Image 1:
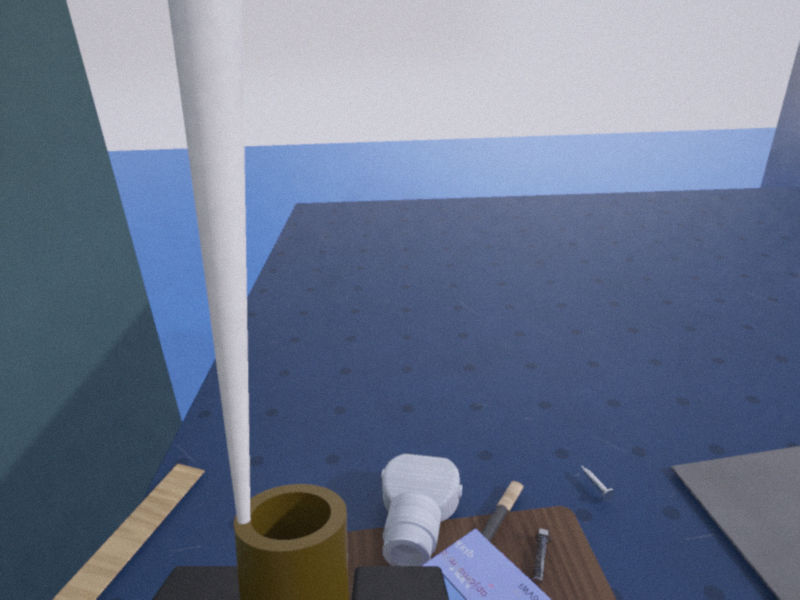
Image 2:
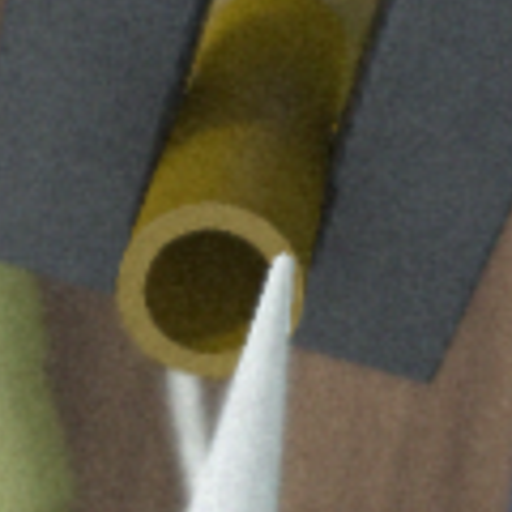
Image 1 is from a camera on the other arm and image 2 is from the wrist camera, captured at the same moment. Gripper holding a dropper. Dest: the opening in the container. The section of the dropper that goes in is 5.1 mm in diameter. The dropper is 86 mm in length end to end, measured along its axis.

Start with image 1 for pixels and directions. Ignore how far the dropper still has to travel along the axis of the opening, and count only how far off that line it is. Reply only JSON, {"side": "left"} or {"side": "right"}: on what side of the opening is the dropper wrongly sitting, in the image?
{"side": "left"}
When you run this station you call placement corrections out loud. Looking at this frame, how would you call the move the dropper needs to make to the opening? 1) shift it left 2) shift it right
2
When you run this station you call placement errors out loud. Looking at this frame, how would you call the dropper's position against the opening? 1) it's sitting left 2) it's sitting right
1
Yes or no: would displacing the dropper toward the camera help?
No
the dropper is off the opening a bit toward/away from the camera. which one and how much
toward, 2 mm
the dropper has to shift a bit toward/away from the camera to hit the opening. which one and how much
away, 2 mm
